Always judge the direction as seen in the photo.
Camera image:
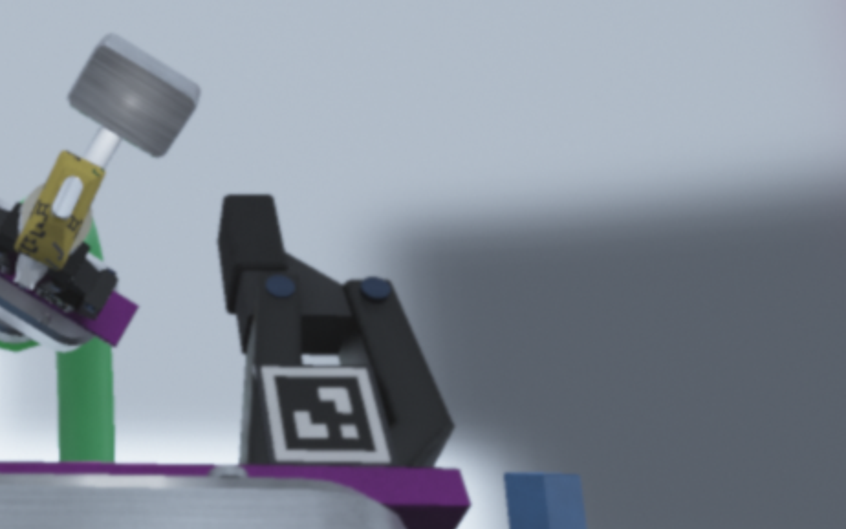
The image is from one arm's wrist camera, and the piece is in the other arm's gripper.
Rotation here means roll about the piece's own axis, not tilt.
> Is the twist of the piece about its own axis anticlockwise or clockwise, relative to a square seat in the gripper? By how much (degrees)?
Anticlockwise, 6.6°
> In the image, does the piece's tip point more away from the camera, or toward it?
Toward
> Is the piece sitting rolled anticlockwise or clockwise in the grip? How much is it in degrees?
Anticlockwise, 6.6°
